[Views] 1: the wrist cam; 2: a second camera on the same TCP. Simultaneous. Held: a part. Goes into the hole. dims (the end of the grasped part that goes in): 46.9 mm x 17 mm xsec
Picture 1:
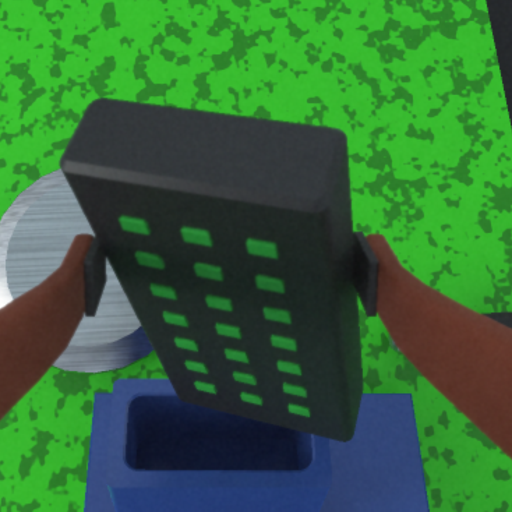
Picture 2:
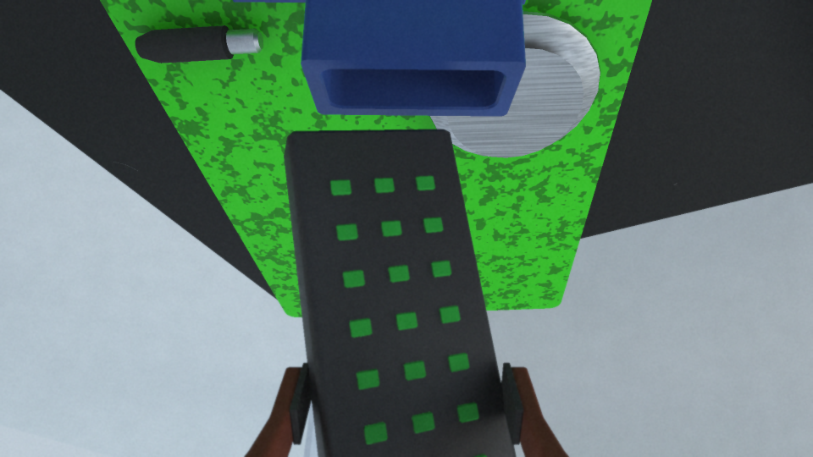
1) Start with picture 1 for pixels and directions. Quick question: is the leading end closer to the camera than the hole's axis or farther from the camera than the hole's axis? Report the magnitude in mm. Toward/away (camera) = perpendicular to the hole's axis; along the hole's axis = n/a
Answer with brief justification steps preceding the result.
Picture 1: leading end at [269, 391], hole at [219, 431]
Picture 2: leading end at [367, 141], hole at [412, 90]
Let g be the gap along the axis, d the offset away from picture 1's camera, and s the offset to the right in picture 1
s ≈ 12.1 mm
In picture 1 it looks 10.3 mm out along the axis: 0.32 g + 0.95 d - 0.08 s = 10.3
In picture 2 it looks 14.1 mm out along the axis: 0.86 g + 0.51 d - 0.07 s = 14.1
Solving: g = 12.9 mm, d = 7.5 mm
Answer: 7.5 mm farther

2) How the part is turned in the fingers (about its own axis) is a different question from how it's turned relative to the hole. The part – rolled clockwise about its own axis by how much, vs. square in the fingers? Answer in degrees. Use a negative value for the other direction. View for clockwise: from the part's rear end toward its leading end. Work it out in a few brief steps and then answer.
Across its leading end, its midline runs from [190, 372] to [353, 411]
Square in the fingers, that would run from [186, 397] to [354, 386]
So it's rolled about 18° clockwise
Answer: 18

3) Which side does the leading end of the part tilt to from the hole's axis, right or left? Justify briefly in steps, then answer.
Leading end at [269, 391]
50 mm back along its center line: [242, 300]
If it were straight, that would be at [284, 303]
The difference has a component of 41.8 px left
At about 4.7 px/mm, that's 41.8 / 4.7 = 8.9 mm
Its rear end leans asin(8.9 / 50) = 10° that way, so its leading end points right
Answer: Right

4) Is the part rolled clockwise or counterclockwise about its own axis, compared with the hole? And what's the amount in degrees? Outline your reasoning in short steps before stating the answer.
Across its leading end, its midline runs from [190, 372] to [353, 411]
Matched to the hole, that would run from [186, 397] to [354, 386]
So it's rolled about 18° clockwise
Answer: 18 deg clockwise

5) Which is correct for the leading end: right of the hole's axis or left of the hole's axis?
Right
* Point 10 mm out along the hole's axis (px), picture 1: [219, 418]
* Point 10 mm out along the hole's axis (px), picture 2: [412, 122]
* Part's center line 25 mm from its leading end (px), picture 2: [380, 223]
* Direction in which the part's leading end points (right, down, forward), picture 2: [-0.16, -0.96, 0.24]
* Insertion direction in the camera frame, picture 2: [0.01, -0.96, 0.27]
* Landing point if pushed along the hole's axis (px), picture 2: [368, 101]
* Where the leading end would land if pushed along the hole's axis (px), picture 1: [266, 409]

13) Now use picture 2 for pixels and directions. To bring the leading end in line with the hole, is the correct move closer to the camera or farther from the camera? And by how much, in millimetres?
6.5 mm closer

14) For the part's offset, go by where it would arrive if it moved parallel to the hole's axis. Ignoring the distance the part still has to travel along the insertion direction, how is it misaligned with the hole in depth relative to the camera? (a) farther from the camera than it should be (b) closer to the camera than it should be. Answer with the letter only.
a

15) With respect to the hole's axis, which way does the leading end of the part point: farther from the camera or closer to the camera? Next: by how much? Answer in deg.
1 deg closer
